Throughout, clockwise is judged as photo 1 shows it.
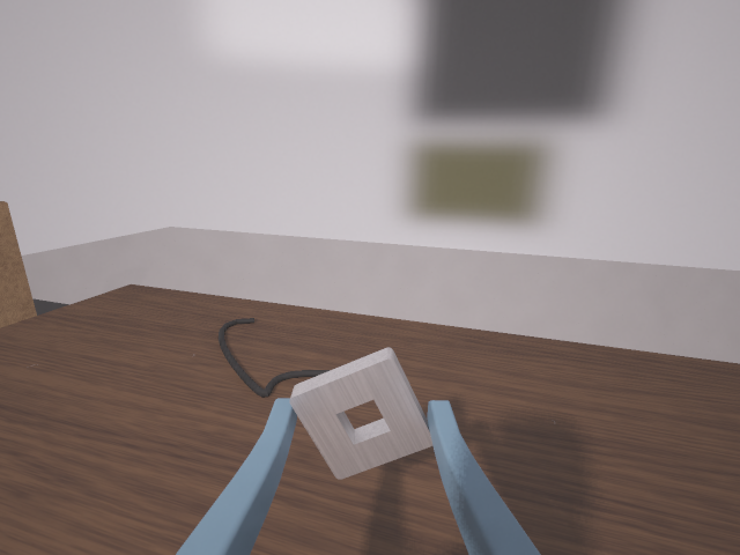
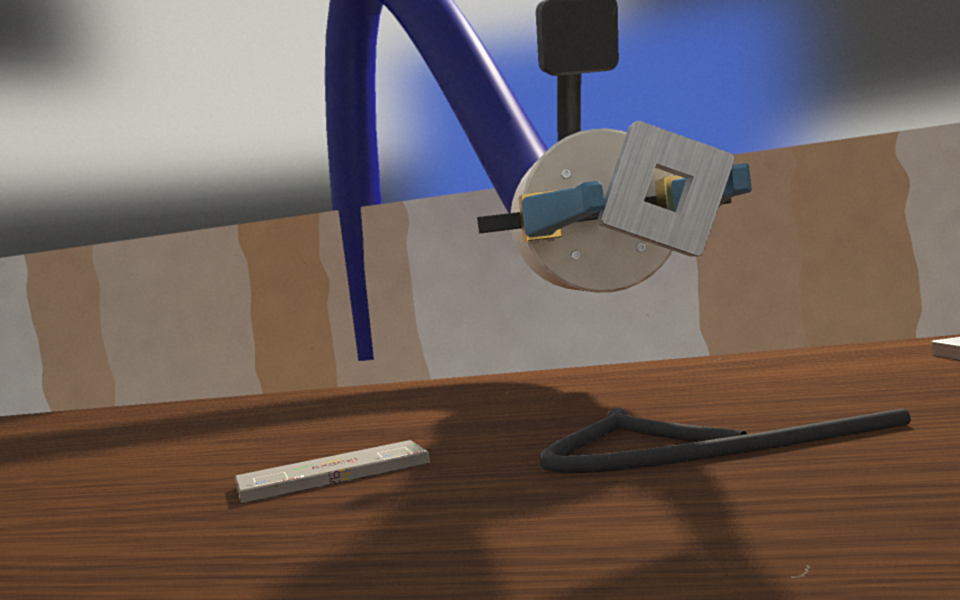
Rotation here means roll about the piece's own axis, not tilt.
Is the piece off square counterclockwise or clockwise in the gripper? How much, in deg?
counterclockwise, 25.6°
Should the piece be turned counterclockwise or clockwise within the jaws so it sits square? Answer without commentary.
clockwise
